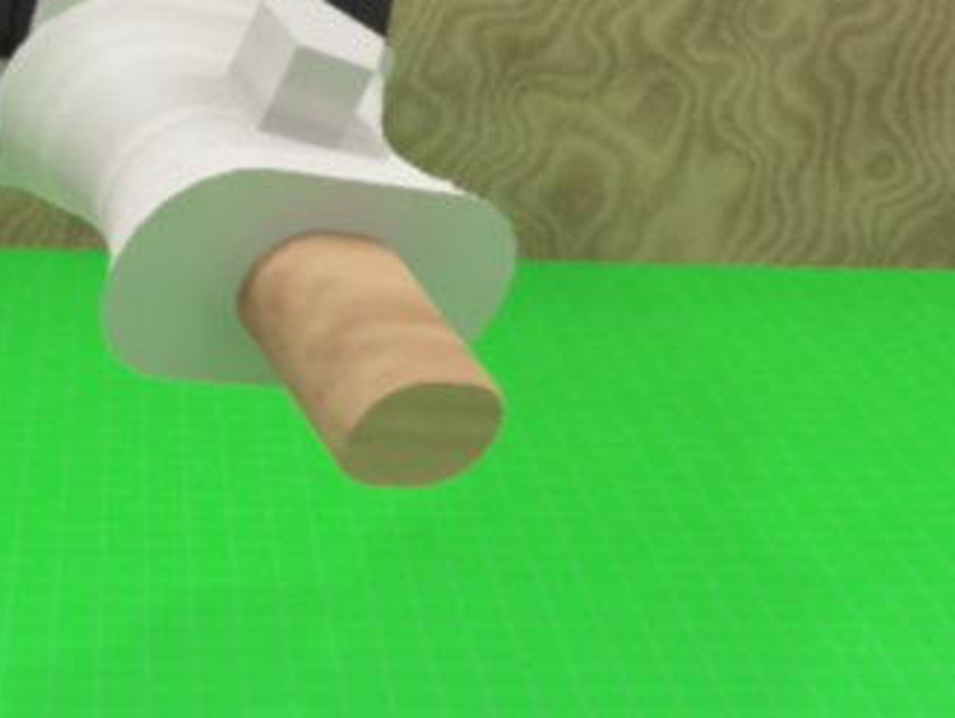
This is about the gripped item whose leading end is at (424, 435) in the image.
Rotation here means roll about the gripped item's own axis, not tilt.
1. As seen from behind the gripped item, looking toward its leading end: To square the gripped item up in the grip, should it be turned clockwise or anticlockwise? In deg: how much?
anticlockwise, 3°
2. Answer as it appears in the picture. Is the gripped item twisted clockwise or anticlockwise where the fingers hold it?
anticlockwise
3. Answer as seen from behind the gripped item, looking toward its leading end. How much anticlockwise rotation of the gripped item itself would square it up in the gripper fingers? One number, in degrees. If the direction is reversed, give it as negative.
3
